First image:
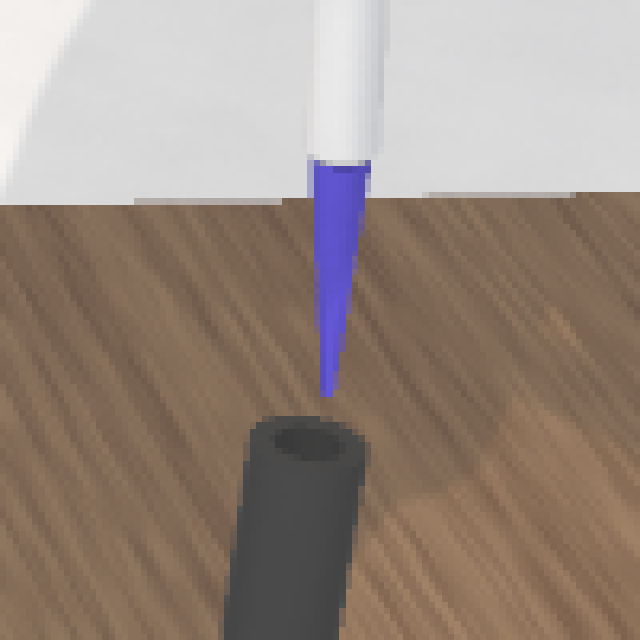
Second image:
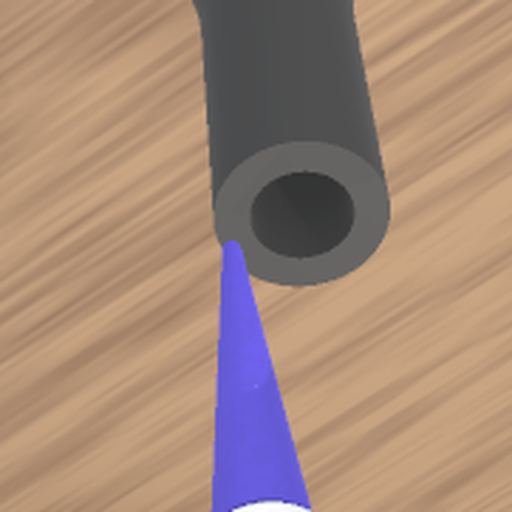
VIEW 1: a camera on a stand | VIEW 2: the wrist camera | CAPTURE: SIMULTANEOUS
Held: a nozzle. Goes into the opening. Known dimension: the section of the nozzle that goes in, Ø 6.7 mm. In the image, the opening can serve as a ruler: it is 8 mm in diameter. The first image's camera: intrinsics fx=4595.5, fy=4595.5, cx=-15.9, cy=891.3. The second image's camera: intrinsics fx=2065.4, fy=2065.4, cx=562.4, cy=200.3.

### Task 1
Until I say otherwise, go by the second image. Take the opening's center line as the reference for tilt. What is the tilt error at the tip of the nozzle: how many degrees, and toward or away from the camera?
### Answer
5° toward the camera
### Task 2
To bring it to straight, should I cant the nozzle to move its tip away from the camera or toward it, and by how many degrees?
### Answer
Tip away from the camera, 5°
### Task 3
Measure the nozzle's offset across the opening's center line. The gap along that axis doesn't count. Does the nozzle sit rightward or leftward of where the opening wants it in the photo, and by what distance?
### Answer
Leftward, 6 mm
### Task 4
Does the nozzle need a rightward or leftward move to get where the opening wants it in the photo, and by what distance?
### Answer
Rightward, 6 mm
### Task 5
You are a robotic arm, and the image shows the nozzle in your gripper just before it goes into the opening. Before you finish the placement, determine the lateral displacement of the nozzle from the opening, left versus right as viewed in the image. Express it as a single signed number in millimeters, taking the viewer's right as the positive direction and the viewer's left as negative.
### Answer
-6 mm
